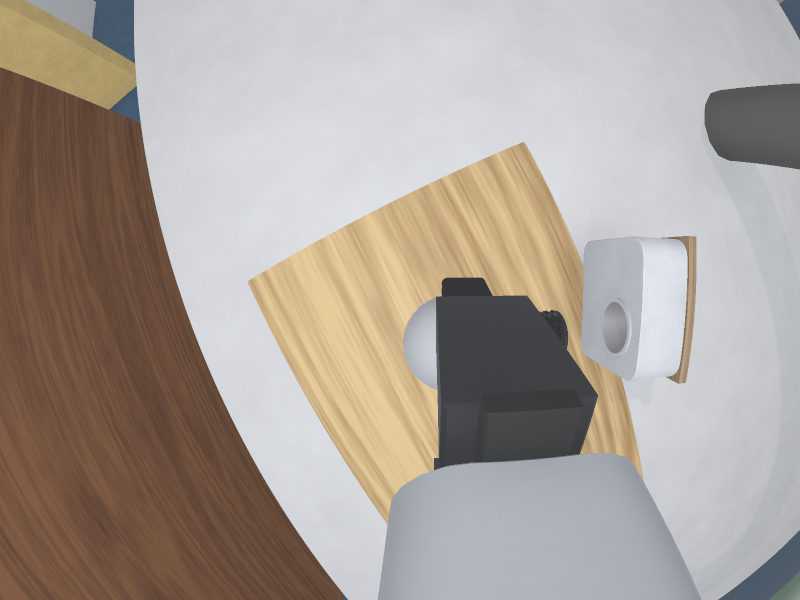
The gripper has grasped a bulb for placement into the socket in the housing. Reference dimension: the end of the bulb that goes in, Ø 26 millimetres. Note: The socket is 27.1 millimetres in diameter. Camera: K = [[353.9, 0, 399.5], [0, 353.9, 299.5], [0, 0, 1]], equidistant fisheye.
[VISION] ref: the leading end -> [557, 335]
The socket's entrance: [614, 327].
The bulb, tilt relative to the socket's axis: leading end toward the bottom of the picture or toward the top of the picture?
up
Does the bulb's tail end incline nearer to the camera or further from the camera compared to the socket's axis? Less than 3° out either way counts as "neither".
nearer
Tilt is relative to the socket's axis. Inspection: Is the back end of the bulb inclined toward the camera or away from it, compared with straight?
The back end is inclined 4° toward the camera.
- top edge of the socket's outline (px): [613, 302]
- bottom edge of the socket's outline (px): [614, 353]
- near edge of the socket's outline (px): [627, 326]
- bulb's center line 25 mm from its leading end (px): [511, 339]
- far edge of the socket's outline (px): [602, 328]
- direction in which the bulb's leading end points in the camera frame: [1.00, -0.05, 0.01]
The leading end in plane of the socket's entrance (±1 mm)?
no
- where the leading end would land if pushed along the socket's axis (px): [613, 332]
